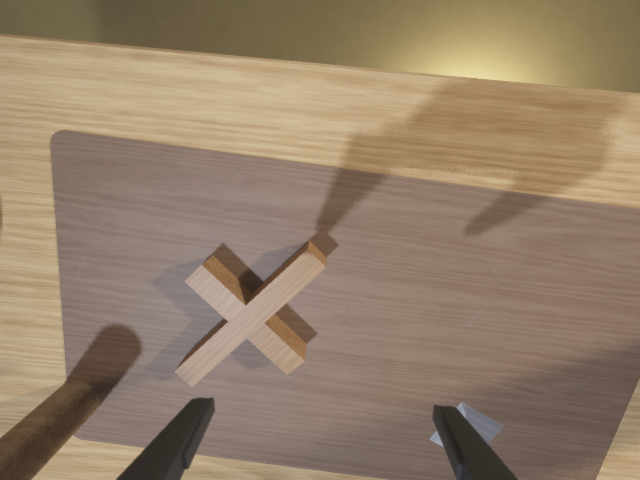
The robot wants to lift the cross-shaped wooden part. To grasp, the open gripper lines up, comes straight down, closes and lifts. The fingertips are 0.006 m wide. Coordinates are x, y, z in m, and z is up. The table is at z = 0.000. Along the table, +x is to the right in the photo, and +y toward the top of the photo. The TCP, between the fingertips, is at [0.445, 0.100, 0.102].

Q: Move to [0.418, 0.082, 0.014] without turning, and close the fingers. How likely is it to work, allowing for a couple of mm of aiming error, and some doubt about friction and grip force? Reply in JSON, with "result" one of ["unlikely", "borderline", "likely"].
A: {"result": "borderline"}

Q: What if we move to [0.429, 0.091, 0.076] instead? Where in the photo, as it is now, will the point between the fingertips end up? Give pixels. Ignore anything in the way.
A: [289, 380]

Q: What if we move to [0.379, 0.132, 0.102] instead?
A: [138, 328]

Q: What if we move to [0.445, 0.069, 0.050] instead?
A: [324, 384]
